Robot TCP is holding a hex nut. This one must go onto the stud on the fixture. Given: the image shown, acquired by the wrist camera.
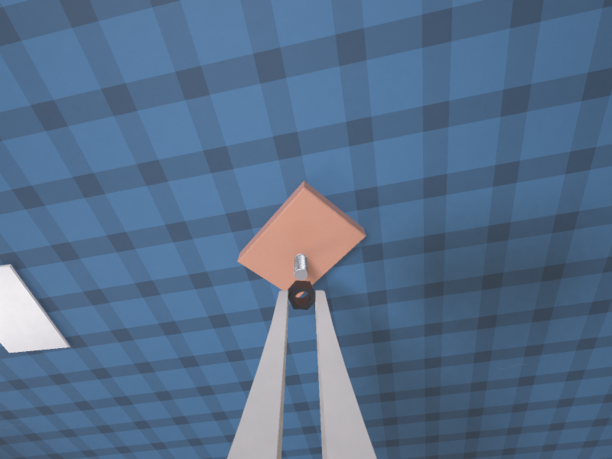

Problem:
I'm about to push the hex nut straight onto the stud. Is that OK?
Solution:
No. Swing the hex nut's rear end 8.8° left and 6.5° to the far side, pivoting on its leading end. Then guide it straight on.

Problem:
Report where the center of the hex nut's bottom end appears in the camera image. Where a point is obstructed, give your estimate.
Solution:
(300, 291)

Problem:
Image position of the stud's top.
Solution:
(300, 274)

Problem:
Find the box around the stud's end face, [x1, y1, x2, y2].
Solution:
[294, 269, 307, 280]

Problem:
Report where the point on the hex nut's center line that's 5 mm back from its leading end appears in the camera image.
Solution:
(302, 298)

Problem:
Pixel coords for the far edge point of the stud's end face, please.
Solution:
(300, 280)

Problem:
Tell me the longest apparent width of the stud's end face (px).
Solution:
14

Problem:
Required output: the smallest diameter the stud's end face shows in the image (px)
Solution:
11

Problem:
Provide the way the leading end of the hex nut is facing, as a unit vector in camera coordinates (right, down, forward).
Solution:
[-0.15, -0.38, 0.91]

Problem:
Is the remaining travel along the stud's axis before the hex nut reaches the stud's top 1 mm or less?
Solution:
no

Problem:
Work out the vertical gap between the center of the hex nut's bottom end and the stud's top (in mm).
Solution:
10.1

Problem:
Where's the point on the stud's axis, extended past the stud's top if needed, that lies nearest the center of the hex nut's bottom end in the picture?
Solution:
(300, 291)

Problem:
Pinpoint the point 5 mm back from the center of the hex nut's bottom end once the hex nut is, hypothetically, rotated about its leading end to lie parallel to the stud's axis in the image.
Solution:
(300, 299)

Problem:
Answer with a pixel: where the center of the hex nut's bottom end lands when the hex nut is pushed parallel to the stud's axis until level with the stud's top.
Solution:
(300, 274)
